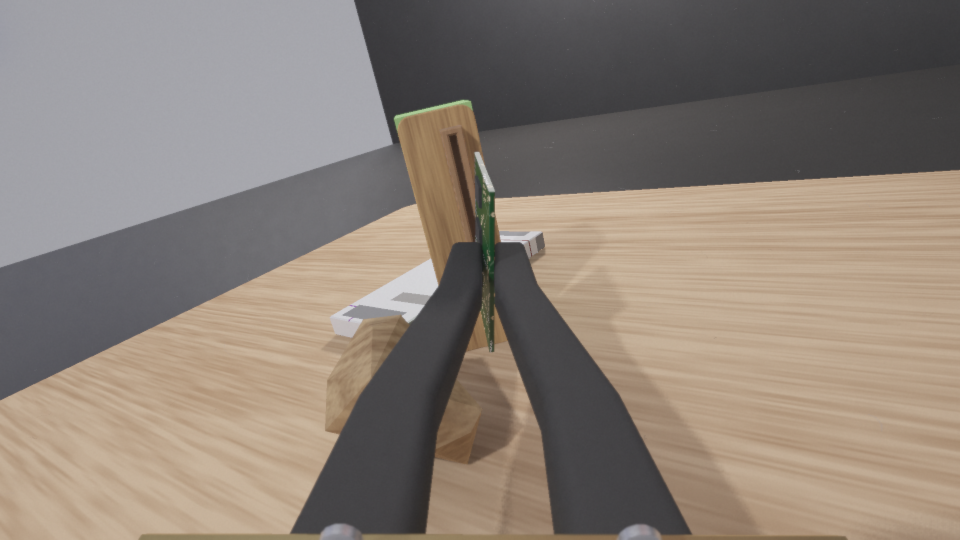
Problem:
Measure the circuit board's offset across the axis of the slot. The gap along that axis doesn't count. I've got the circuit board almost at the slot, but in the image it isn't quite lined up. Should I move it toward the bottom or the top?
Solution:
top

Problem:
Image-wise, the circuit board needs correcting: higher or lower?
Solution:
Higher

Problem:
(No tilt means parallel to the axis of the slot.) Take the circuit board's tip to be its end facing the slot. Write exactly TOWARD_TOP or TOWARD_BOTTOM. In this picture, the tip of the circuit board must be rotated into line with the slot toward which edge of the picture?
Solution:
TOWARD_BOTTOM

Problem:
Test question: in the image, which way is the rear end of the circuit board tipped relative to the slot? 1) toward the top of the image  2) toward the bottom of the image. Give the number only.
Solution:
2

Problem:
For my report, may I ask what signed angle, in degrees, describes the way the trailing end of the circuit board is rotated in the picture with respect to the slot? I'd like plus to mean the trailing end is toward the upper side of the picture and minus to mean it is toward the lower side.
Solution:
-10.2°

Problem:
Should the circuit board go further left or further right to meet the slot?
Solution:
left

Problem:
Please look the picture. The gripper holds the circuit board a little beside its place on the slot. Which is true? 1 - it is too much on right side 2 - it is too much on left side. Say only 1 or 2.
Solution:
1

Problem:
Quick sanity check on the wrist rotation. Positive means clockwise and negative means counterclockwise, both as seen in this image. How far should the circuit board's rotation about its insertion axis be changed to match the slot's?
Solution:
-10.4°

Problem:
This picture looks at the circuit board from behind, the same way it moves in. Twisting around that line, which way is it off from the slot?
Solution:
Clockwise.

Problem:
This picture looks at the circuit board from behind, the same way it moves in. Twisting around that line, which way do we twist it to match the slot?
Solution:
Counterclockwise.
